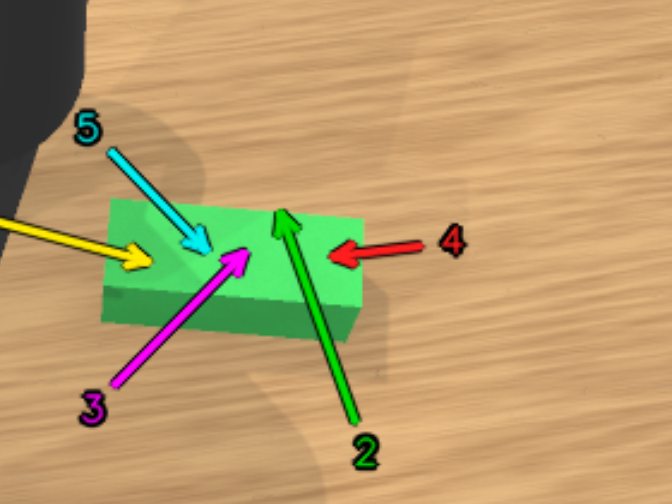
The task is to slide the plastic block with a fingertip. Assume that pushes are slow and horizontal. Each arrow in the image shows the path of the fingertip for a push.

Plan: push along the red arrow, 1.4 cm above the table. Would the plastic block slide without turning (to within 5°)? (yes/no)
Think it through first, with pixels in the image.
The push goes from (419, 246) to (334, 256).
In the image, it goes mostly left.
The center of mass is at (229, 271). Projected to the push's height, it's at (230, 267).
The push's line passes through the center of mass.
Pushing left, through the center of mass, slides it with almost no turn.
Answer: yes
